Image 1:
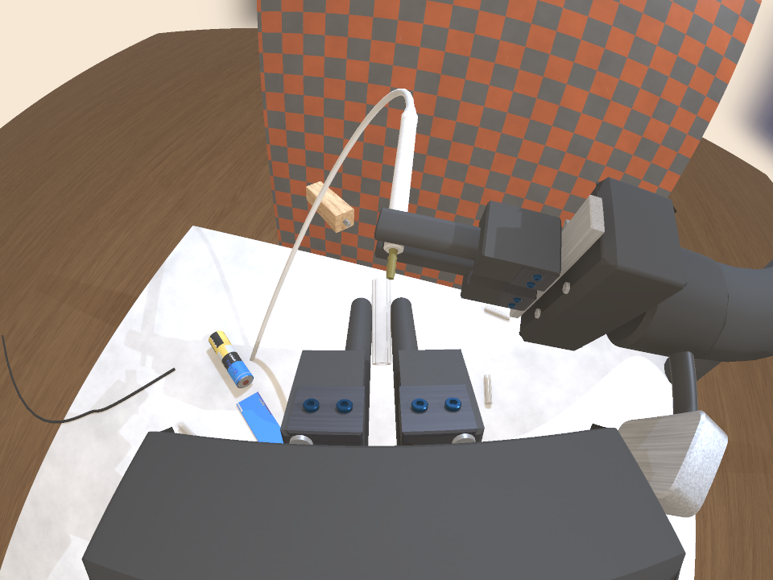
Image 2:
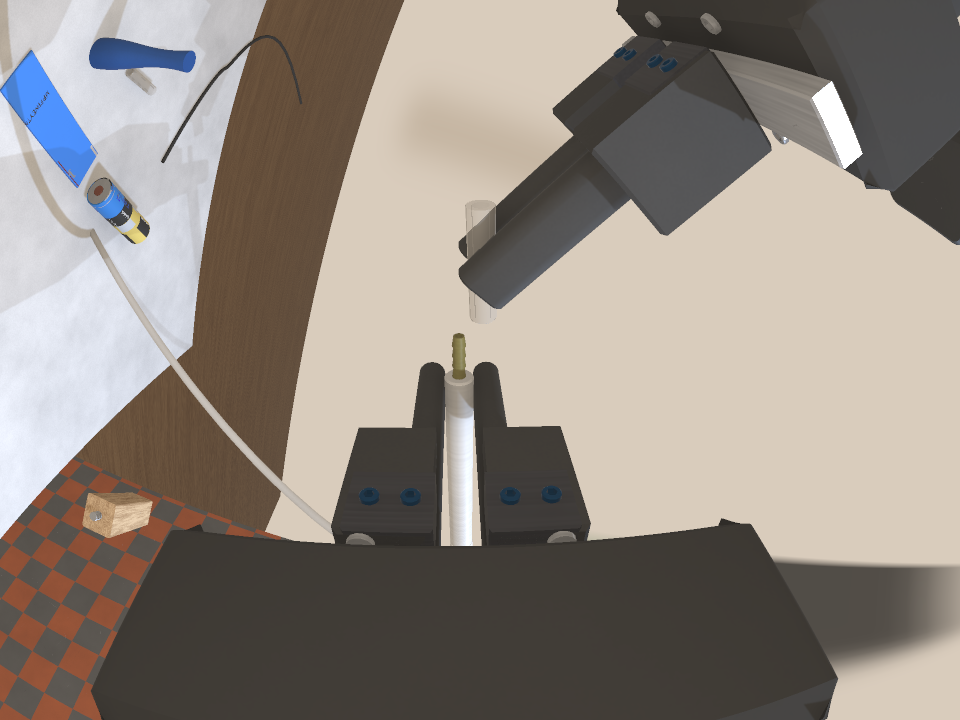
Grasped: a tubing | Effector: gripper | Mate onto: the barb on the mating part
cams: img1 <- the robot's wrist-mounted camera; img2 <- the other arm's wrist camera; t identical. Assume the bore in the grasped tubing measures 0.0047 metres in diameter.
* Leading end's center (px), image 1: (381, 280)
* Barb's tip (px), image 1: (389, 278)
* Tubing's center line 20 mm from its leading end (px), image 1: (381, 327)
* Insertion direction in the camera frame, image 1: [0.11, -0.92, 0.37]
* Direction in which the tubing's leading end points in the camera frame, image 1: [-0.01, -0.95, 0.32]
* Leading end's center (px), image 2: (483, 317)
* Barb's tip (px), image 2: (458, 335)
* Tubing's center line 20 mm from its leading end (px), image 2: (481, 256)
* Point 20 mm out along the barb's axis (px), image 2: (458, 271)
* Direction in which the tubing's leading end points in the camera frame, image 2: [0.02, 0.77, 0.64]
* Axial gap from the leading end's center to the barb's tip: 4.4 mm
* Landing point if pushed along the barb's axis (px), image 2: (482, 330)
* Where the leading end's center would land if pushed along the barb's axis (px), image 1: (382, 271)

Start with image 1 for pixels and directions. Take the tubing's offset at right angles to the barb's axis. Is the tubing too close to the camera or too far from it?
Too close

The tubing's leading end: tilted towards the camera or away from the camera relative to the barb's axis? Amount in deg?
2 deg towards

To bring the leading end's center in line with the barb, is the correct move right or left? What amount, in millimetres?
3.6 mm right

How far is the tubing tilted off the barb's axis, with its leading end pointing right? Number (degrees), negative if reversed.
-7

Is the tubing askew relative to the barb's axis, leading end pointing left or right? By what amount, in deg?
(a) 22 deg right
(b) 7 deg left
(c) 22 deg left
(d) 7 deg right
b

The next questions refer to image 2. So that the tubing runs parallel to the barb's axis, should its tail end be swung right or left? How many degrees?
2 deg right
